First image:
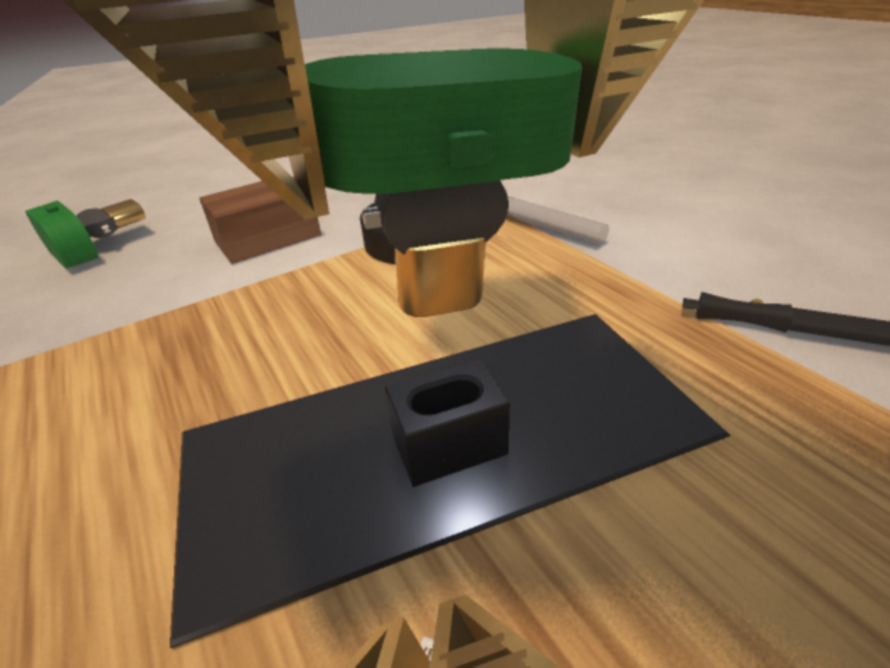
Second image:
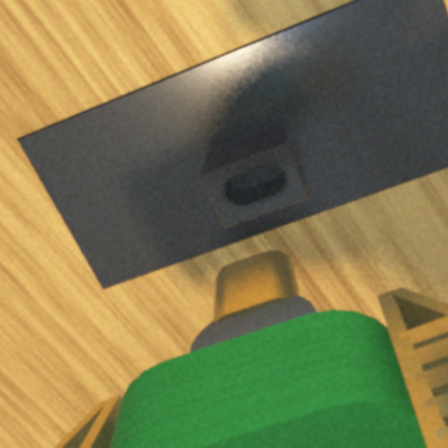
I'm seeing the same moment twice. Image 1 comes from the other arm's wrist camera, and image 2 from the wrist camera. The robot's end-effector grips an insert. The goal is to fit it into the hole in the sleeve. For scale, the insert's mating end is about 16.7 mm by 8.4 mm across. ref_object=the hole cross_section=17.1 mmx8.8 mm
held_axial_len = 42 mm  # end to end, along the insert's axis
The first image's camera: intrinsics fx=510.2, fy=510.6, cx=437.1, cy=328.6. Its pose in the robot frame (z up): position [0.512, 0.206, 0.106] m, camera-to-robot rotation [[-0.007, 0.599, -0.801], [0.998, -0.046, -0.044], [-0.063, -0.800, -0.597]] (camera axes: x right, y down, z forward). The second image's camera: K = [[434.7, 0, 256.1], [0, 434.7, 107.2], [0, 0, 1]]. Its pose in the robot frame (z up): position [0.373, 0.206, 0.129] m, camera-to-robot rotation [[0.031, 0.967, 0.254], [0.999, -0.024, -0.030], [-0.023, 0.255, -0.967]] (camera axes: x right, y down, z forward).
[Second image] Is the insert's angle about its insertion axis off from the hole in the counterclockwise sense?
No.
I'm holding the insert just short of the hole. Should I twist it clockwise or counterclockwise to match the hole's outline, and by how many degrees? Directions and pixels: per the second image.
Counterclockwise, 2.9 degrees.
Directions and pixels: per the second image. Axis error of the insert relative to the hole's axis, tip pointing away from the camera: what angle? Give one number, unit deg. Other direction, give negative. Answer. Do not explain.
-1.0
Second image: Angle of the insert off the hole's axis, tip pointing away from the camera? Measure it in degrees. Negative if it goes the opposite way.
-1.0
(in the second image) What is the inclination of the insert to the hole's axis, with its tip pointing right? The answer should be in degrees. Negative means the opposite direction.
-4.0
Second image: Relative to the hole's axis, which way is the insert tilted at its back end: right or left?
Right
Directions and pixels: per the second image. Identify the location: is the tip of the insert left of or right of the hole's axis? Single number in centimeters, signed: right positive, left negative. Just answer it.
0.10
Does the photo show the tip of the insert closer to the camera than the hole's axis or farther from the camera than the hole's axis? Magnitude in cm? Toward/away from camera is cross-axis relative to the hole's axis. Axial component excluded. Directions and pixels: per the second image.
Farther, 0.52 cm
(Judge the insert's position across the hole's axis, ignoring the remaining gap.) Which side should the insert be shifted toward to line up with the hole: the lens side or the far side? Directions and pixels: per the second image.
the lens side
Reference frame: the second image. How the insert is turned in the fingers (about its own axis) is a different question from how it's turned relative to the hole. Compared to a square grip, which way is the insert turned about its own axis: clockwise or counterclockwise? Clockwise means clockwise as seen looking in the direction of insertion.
Clockwise
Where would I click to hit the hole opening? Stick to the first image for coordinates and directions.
(445, 394)
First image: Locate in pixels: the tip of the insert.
(440, 301)
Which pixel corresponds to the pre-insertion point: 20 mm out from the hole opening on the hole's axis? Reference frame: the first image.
(440, 326)
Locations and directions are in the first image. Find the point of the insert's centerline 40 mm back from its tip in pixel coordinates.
(442, 77)
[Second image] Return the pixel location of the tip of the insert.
(254, 272)
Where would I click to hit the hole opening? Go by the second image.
(254, 187)
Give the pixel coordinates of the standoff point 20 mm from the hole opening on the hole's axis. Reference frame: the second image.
(252, 225)
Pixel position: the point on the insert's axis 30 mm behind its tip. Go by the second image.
(263, 408)
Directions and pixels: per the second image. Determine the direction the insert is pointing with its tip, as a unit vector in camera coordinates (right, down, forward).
[-0.05, -0.27, 0.96]
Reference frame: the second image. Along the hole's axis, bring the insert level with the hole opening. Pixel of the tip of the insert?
(257, 205)
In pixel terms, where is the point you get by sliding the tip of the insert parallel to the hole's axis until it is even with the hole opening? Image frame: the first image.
(448, 409)
